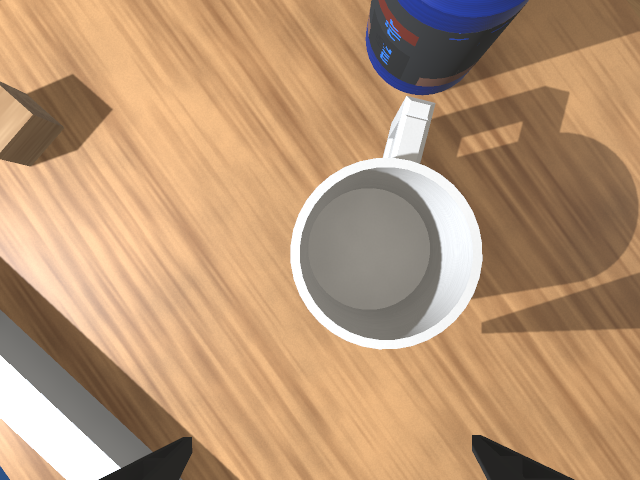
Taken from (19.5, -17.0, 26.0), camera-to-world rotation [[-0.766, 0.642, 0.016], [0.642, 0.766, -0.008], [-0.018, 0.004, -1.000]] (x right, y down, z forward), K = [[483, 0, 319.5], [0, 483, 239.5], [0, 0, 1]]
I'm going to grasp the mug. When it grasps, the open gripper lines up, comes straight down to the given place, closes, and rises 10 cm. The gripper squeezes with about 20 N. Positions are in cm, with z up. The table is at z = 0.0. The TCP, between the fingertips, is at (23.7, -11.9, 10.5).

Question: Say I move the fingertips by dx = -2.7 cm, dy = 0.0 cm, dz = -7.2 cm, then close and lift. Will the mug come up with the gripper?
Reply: No

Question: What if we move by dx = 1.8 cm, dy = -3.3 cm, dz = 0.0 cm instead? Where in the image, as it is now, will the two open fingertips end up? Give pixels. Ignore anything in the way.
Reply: (84, 402) and (362, 400)

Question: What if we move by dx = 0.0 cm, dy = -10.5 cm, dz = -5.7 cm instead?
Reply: (76, 206) and (279, 203)

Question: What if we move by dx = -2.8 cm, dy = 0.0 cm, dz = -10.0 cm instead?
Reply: (285, 330) and (457, 328)

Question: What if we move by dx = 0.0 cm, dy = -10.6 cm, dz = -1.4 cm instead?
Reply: (12, 198) and (266, 194)
